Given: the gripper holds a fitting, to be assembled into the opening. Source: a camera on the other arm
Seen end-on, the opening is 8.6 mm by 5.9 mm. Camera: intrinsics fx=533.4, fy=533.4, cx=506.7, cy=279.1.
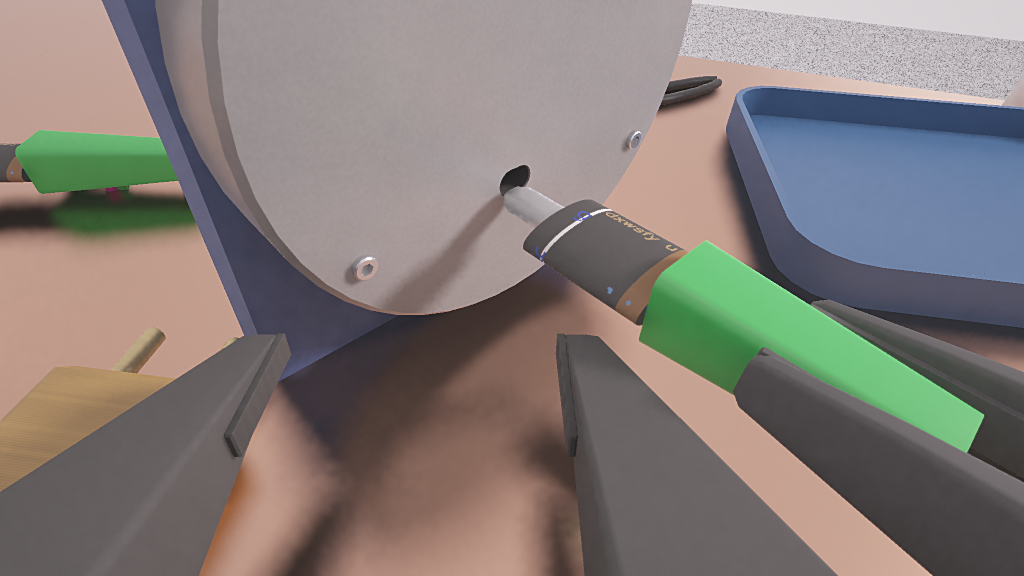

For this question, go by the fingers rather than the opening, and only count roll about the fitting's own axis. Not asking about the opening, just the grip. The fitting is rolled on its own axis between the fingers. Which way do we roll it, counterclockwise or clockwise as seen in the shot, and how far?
Clockwise, 9°

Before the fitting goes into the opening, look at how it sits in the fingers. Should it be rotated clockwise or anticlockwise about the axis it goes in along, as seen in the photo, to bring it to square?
It should be rotated clockwise.

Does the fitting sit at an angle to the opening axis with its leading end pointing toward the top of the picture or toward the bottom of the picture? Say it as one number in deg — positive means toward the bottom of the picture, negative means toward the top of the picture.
0

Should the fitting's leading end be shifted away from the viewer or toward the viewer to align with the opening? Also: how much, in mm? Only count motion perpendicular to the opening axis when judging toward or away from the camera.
Away, 1 mm

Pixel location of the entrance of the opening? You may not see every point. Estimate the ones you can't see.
(515, 180)

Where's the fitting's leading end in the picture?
(512, 195)

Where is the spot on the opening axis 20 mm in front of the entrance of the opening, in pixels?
(585, 221)

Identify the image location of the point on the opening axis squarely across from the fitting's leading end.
(520, 183)

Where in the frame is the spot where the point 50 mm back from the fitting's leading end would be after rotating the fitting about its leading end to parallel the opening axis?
(720, 320)
